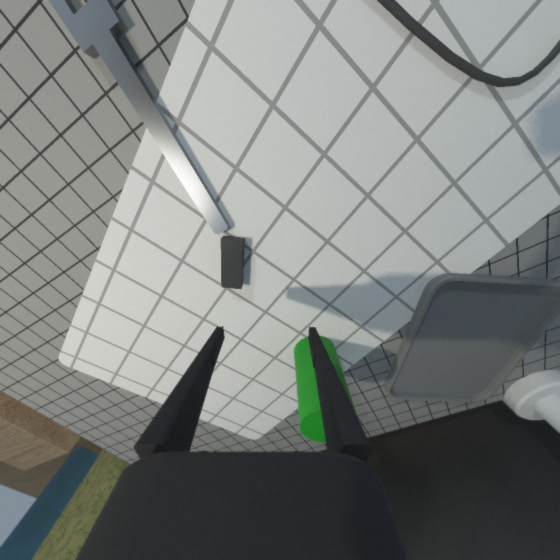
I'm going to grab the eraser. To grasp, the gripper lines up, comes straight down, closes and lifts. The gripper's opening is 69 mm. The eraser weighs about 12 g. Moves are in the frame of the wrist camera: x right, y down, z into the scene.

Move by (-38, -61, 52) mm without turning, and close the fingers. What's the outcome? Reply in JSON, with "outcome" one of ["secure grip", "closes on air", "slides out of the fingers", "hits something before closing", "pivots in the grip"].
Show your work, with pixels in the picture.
Open fingertips: (201, 262) and (266, 262)
Their height above the table: 5 mm
Way in: clear.
The fingers overlap it by 7 mm from their tips.
Width at the pads: 22 mm
Once gripped, the pads press on it about 5° from head-on.
Weight: about 12 g
Center of mass: (232, 263), 0 mm horizontally from the middle of where it's gripped
The pads can hold that.
Answer: {"outcome": "secure grip"}
